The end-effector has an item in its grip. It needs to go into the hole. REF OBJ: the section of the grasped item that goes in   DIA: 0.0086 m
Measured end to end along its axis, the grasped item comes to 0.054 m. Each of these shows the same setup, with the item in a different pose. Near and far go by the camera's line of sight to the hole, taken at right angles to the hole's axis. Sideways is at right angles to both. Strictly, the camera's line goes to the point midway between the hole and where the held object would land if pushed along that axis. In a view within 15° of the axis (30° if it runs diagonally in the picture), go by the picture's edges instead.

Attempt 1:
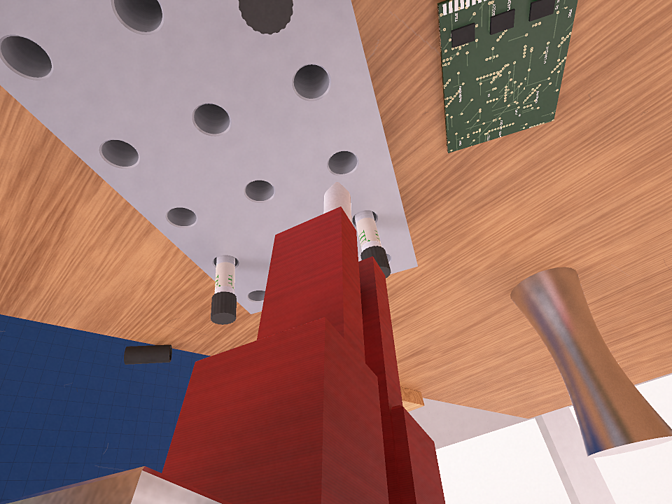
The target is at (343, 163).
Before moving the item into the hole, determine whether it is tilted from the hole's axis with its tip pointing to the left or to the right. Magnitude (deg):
right, 5.6°
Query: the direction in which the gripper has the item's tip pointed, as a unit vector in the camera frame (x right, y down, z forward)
[-0.01, -0.67, 0.74]

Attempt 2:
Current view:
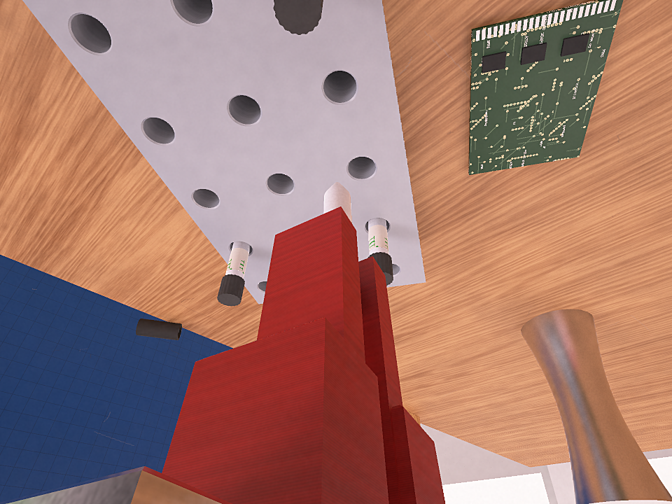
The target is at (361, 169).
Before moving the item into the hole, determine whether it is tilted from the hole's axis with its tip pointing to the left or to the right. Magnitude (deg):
left, 1.8°
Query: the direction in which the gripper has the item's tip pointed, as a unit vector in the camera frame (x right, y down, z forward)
[-0.01, -0.67, 0.74]

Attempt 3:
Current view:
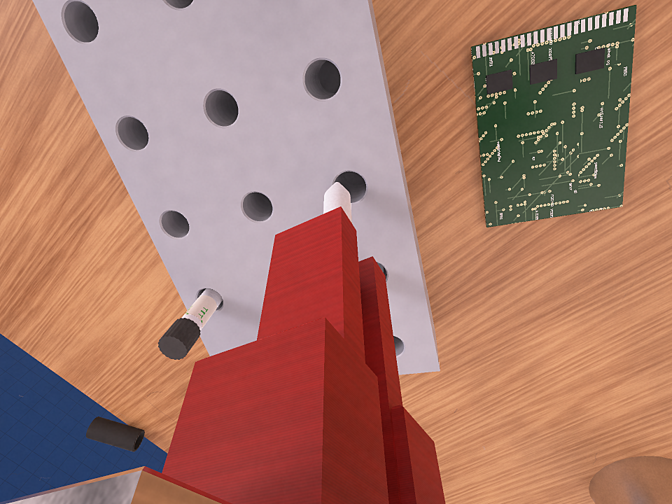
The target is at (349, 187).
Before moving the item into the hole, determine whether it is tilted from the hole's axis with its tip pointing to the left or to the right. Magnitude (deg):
left, 13.6°
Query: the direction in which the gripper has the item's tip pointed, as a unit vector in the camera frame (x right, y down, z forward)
[-0.01, -0.67, 0.74]

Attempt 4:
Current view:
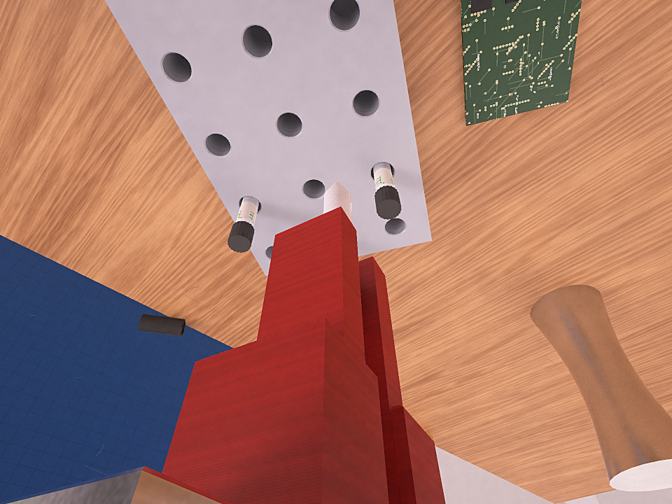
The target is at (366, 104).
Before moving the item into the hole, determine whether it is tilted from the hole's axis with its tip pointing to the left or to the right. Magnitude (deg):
0.0°
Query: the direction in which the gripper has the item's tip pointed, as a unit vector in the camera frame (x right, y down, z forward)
[-0.01, -0.67, 0.74]

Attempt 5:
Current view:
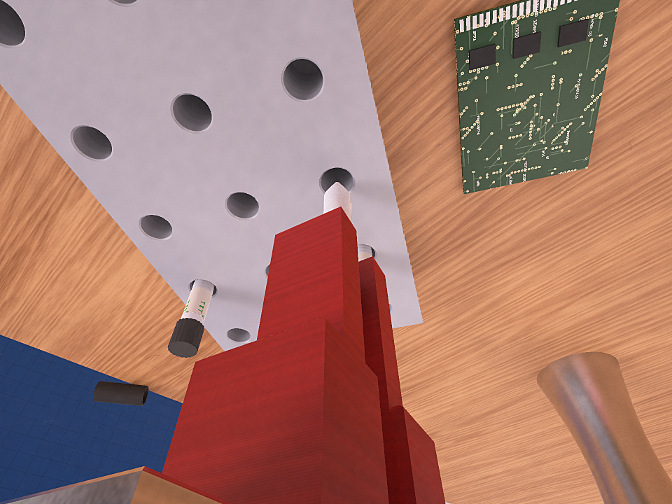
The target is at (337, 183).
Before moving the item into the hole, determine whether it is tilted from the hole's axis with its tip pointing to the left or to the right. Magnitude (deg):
0.0°
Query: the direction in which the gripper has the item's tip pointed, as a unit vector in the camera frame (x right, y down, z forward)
[-0.01, -0.67, 0.74]

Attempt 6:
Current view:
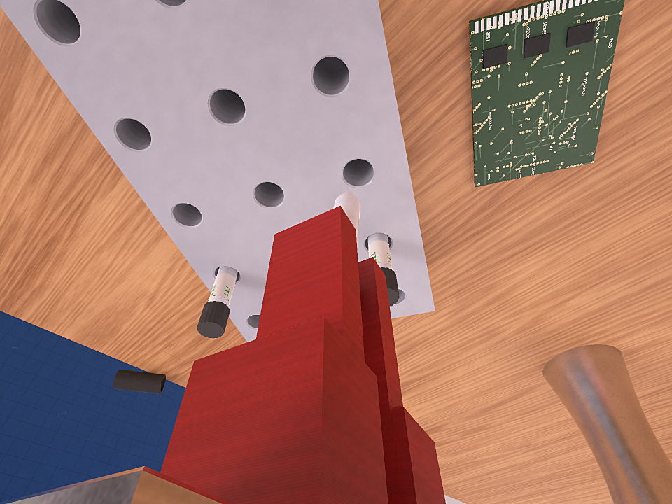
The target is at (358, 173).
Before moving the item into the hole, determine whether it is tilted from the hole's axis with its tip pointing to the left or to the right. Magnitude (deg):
right, 4.9°
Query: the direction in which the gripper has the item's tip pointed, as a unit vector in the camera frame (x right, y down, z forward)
[0.09, -0.62, 0.78]
